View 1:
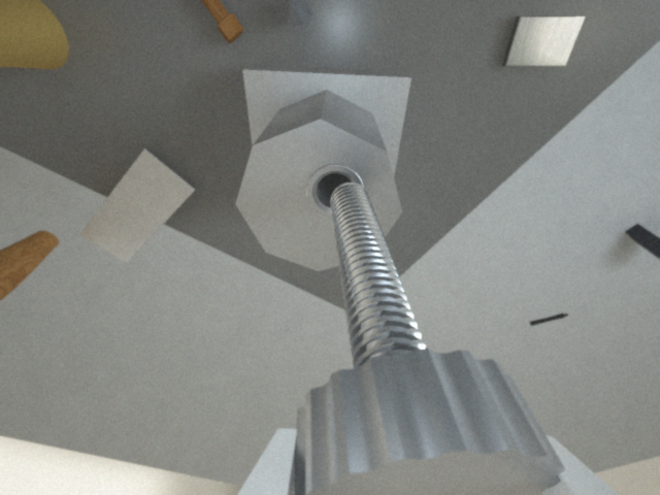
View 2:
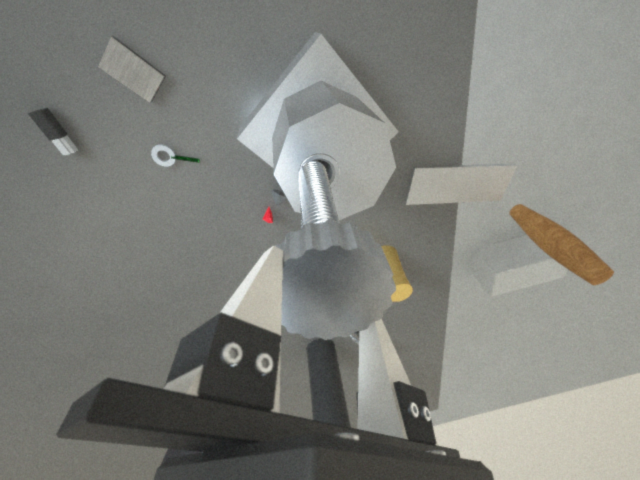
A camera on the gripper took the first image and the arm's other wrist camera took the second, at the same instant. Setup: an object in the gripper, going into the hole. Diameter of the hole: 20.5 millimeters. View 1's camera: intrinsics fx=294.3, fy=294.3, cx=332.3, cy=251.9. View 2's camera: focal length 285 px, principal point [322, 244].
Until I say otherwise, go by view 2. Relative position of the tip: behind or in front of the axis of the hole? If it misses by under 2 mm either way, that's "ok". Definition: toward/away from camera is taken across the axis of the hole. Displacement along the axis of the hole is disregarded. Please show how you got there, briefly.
View 2: tip at [312, 173], hole at [319, 174]
View 1: tip at [349, 199], hole at [335, 193]
Let g be the gap along the axis, d the offset away from view 2's camera, and s the offset to the right in view 2
s ≈ -4.2 mm
In view 2 it looks -1.9 mm out along the axis: 0.44 g + 0.9 d + 0.02 s = -1.9
In view 1 it looks 2.9 mm out along the axis: 0.44 g - 0.45 d + 0.78 s = 2.9
Solving: g = 8.0 mm, d = -5.9 mm
Answer: In front
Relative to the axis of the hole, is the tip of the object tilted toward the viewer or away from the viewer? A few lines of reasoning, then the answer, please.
If it were straight, the object would be seen about 26° from end-on
It's seen about 22° from end-on
Its rear end leans 26 - 22 = 4° toward the viewer, so its tip points away from the viewer
Answer: Away
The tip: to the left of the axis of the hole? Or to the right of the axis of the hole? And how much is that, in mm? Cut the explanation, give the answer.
Left, 4.2 mm
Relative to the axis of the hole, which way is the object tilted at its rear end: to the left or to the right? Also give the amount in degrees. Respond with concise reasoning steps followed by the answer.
Tip at [312, 173]
50 mm back along its center line: [317, 207]
If it were straight, that would be at [323, 211]
The difference has a component of 4.5 px to the left
At about 1.76 px/mm, that's 4.5 / 1.76 = 2.6 mm
Its rear end leans asin(2.6 / 50) = 3° that way, so its tip points to the right
Answer: Left, 3 degrees
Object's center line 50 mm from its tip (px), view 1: [364, 261]
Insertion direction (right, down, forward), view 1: [0.02, -0.61, 0.79]
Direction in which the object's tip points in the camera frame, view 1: [-0.07, -0.60, 0.79]
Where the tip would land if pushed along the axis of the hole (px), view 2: [311, 169]
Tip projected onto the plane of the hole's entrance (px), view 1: [349, 192]
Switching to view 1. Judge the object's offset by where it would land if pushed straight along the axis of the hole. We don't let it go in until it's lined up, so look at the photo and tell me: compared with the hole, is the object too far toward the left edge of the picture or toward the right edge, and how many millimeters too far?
Toward the right edge, 7.3 mm
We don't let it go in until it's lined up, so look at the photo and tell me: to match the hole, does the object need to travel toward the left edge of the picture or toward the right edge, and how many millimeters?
Toward the left edge, 7.3 mm
